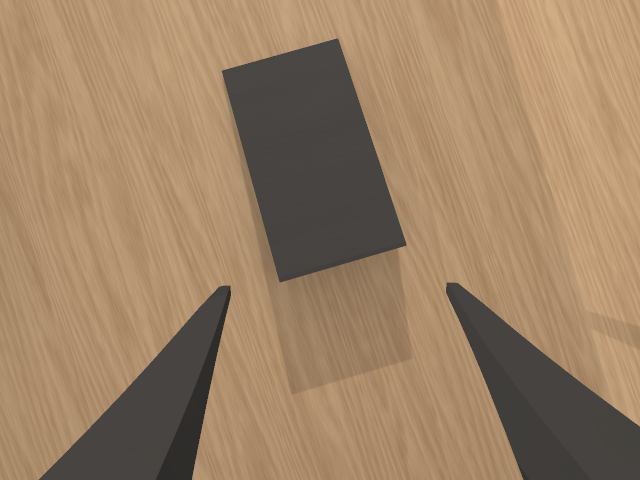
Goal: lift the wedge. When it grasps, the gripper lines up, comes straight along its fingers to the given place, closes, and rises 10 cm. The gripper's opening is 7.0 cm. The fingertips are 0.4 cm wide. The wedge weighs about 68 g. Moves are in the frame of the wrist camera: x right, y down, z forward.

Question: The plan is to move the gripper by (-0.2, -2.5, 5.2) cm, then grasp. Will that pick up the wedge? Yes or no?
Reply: No
